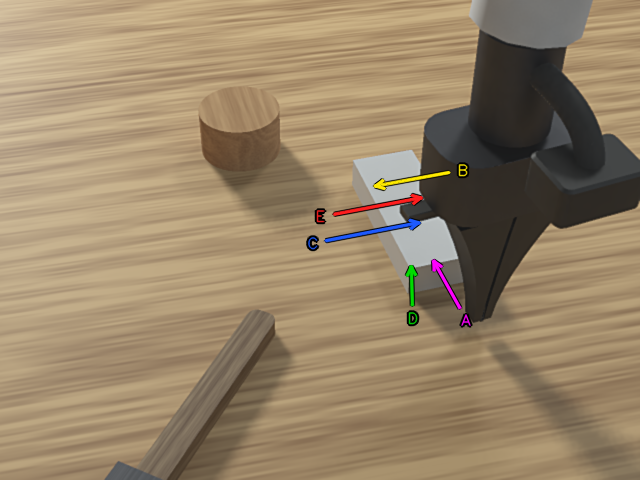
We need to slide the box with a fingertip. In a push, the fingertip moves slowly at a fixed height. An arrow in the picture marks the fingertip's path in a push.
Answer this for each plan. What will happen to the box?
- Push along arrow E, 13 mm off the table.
It slides, and turns clockwise by about 35° (seen from above).
